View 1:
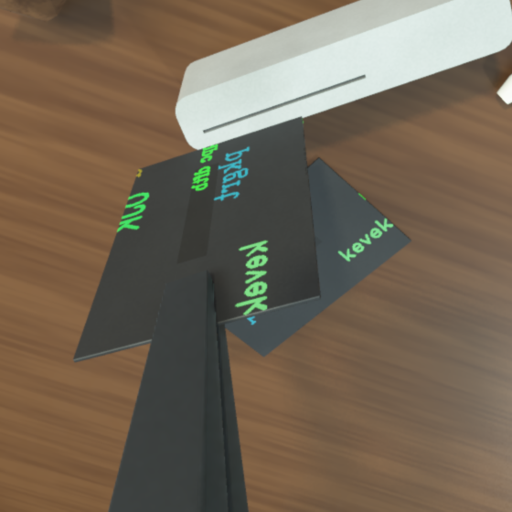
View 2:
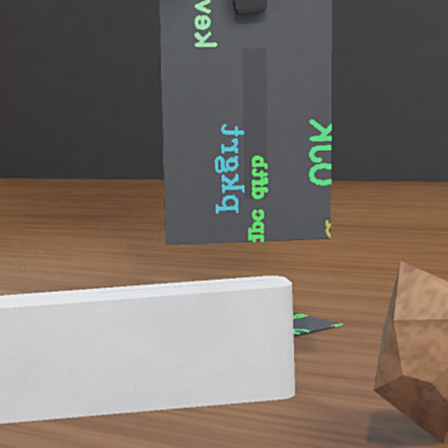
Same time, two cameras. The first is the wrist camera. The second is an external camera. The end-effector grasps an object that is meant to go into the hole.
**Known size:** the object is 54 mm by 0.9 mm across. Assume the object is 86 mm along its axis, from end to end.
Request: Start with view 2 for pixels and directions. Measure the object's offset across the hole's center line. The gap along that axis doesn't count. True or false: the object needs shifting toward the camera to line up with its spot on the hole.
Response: True
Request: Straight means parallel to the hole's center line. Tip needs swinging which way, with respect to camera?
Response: Away from the camera.
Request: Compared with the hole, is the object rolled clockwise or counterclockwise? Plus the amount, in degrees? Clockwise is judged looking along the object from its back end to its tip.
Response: 0°
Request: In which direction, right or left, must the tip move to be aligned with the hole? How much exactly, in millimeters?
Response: 21.2 mm left
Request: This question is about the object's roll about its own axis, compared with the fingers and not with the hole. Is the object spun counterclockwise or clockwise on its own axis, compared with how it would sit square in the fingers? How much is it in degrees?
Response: 0°
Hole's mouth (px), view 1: (282, 104)
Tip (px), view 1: (218, 144)
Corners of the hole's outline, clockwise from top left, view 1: (205, 129), (361, 75), (362, 79), (207, 132)
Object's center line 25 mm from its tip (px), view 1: (212, 183)
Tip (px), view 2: (248, 241)
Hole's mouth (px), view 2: (184, 286)
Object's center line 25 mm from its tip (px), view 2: (247, 163)
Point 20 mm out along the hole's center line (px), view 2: (181, 224)
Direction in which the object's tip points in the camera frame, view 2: [0.02, 0.98, 0.18]
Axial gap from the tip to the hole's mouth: 12.8 mm
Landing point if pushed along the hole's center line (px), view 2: (250, 280)
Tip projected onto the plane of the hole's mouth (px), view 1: (219, 128)
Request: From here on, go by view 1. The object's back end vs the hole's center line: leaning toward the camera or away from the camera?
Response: Away
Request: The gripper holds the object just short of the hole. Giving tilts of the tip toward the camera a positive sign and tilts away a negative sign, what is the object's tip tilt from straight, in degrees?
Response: +2°
